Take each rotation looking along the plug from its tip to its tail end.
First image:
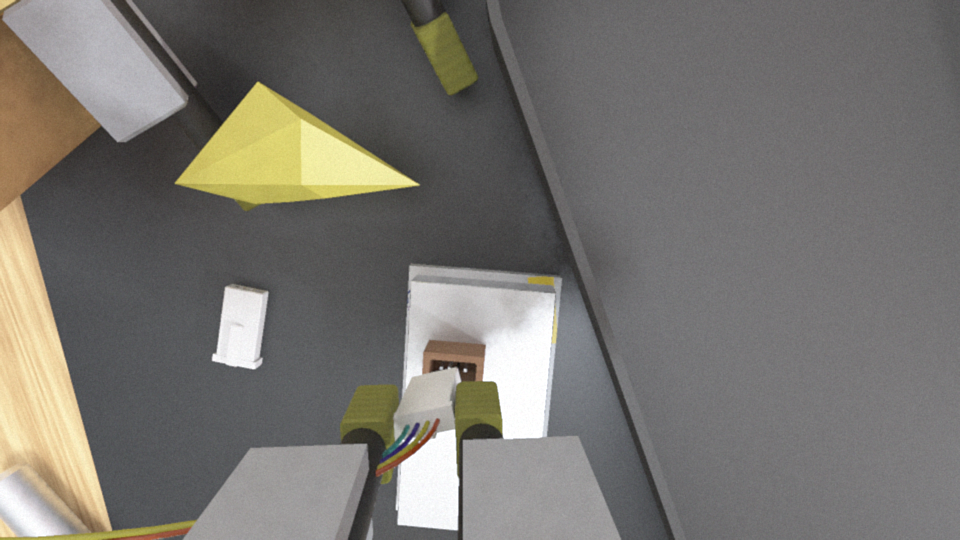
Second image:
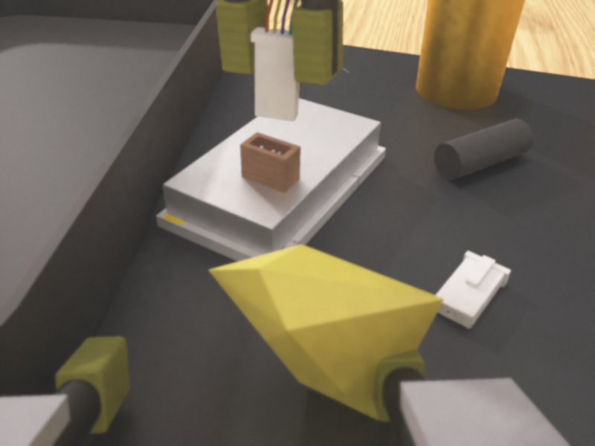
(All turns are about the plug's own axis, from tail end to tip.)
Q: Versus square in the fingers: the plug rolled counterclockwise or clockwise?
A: clockwise
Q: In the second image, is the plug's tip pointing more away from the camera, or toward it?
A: away
